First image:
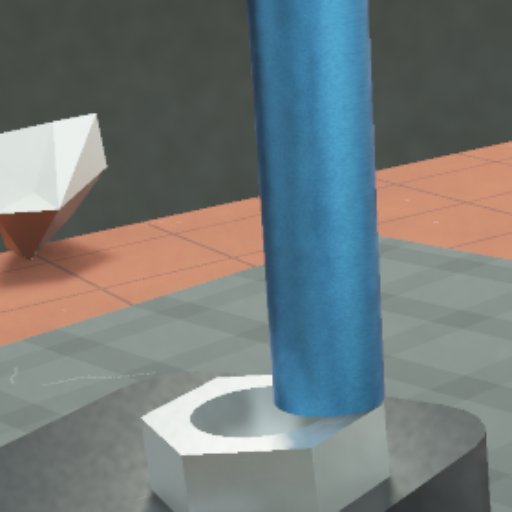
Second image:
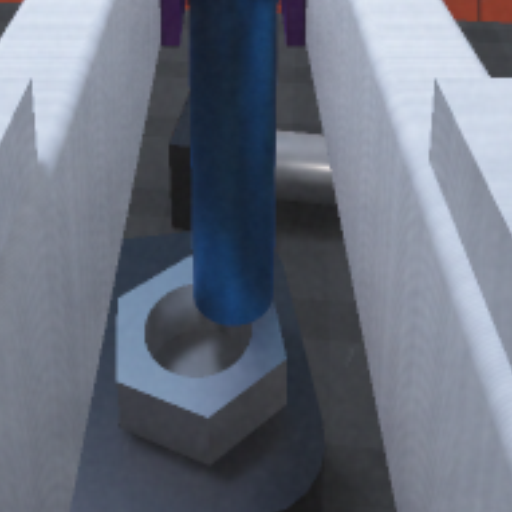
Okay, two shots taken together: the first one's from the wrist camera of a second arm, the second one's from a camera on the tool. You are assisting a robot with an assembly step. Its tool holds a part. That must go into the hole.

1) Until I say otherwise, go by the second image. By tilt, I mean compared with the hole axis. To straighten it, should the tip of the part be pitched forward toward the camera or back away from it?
The tip should be pitched back away from the camera.

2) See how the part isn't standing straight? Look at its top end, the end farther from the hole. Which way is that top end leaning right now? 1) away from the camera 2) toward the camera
1

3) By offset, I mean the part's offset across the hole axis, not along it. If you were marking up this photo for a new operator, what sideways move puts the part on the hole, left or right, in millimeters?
Left, 6.1 mm

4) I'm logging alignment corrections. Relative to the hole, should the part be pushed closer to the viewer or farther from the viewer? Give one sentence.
It should be pushed closer to the viewer.
